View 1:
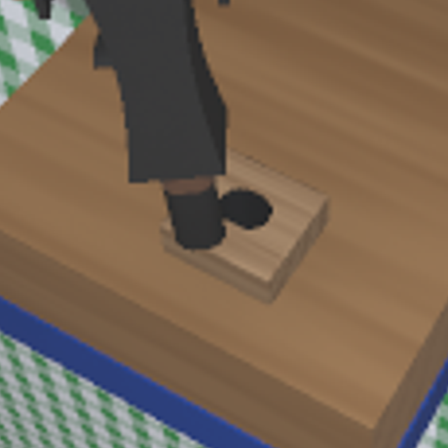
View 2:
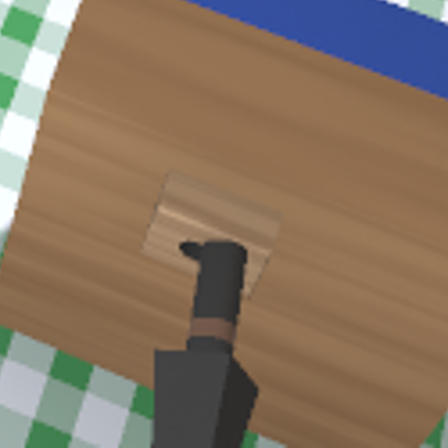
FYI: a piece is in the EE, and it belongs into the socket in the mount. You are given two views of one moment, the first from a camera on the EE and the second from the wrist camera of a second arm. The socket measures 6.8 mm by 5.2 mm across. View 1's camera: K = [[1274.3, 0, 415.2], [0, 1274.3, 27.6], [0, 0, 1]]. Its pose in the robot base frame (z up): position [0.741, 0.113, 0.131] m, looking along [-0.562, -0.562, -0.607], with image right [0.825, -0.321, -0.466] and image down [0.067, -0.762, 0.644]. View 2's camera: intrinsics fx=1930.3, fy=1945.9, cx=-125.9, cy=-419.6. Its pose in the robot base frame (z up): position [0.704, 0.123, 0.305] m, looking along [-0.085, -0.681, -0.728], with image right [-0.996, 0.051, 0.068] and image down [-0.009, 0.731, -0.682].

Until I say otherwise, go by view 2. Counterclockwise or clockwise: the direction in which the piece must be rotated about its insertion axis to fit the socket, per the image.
clockwise

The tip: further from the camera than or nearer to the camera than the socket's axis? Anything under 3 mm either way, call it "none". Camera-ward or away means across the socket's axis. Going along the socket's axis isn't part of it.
nearer

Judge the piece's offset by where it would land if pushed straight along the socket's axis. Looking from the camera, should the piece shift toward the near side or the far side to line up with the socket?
Far side

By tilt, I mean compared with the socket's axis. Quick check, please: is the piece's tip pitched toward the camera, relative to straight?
Yes

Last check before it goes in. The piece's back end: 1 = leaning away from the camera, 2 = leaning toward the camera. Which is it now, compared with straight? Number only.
1
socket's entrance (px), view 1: [245, 208]
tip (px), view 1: [201, 235]
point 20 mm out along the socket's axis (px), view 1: [237, 107]
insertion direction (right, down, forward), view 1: [-0.06, 0.66, 0.75]
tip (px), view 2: [225, 247]
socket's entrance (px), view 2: [204, 254]
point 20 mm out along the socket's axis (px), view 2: [162, 396]
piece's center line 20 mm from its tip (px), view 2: [201, 401]
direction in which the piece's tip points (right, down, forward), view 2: [0.26, -0.72, 0.64]
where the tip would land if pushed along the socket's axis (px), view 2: [227, 239]
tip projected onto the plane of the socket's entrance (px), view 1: [201, 241]

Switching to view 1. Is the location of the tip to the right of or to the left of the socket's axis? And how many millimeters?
left, 5.5 mm

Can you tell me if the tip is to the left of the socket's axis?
yes
